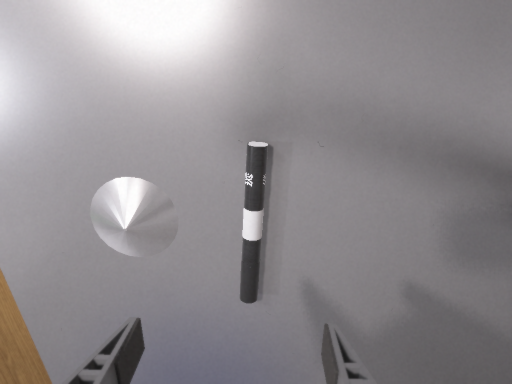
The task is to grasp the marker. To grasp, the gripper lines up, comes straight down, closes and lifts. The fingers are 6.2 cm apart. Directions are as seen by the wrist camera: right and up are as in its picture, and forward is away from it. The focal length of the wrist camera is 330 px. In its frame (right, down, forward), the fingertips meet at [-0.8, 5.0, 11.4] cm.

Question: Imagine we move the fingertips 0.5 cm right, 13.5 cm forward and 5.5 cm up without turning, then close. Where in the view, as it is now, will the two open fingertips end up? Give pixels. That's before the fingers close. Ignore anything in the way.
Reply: [211, 184] and [293, 185]

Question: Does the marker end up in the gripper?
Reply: No.
